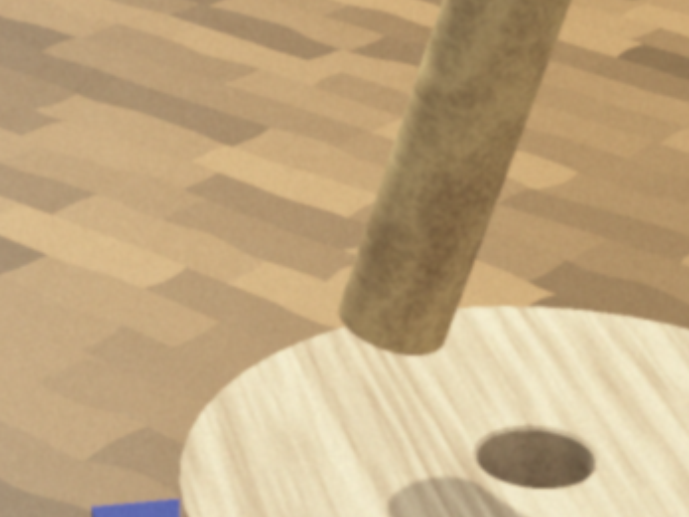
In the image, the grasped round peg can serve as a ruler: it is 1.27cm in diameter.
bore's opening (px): (536, 456)
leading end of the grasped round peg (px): (392, 323)
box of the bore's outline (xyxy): [477, 426, 596, 487]
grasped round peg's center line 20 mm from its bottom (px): (445, 171)
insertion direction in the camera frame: [-0.05, 0.90, 0.44]
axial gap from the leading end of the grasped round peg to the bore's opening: 16.4 mm
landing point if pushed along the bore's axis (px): (385, 450)
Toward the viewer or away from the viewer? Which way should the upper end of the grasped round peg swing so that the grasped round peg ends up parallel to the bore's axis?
away
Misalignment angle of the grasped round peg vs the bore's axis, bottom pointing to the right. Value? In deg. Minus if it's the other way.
-15
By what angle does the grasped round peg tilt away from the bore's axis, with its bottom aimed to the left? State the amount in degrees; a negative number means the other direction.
15
